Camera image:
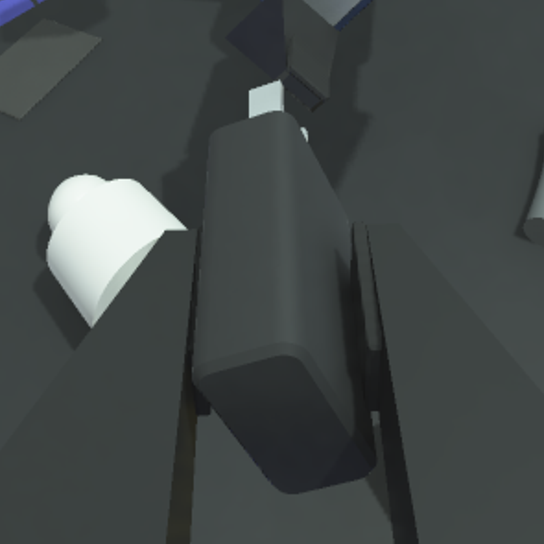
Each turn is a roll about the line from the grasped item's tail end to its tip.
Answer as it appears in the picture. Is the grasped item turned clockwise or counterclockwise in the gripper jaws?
Counterclockwise
